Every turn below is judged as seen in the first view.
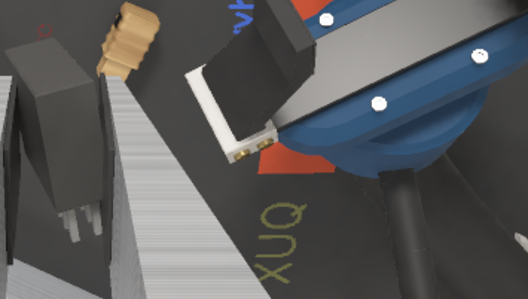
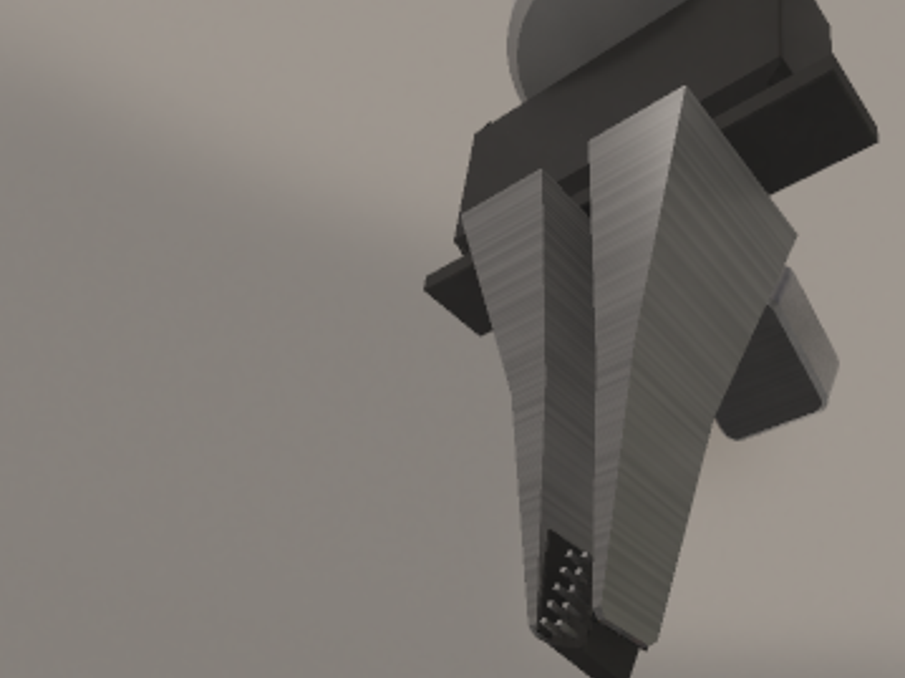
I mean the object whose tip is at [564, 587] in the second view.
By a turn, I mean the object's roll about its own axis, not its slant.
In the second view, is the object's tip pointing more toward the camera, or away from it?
toward
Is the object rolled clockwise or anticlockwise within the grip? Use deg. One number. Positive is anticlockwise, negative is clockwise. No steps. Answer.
16.2
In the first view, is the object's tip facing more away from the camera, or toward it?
away
